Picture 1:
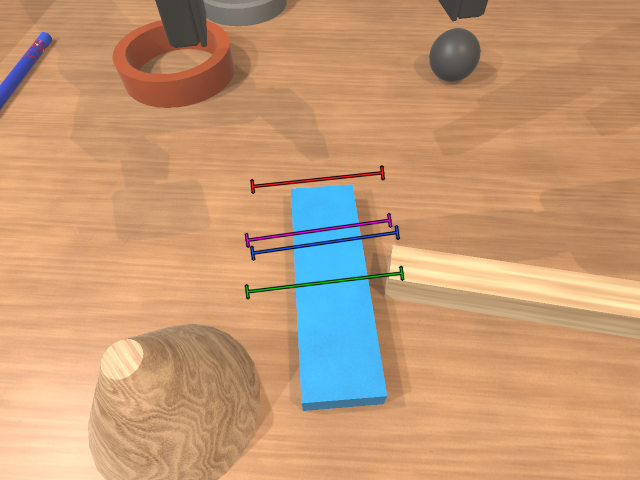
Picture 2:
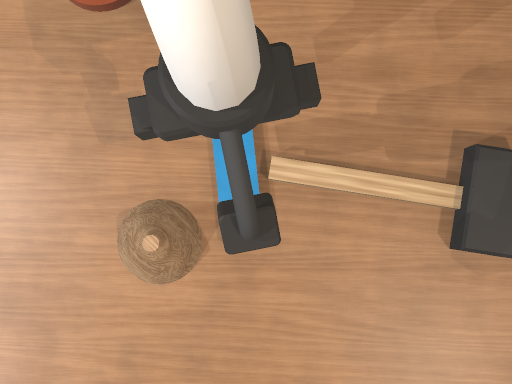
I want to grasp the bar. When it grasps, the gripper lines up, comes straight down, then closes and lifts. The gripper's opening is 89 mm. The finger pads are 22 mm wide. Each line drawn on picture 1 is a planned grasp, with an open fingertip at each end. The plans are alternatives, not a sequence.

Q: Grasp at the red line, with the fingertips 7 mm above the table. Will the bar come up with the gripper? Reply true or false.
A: false

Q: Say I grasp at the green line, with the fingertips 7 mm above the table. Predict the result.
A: A finger hits the mallet on the way in.

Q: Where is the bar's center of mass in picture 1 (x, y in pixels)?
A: [331, 282]
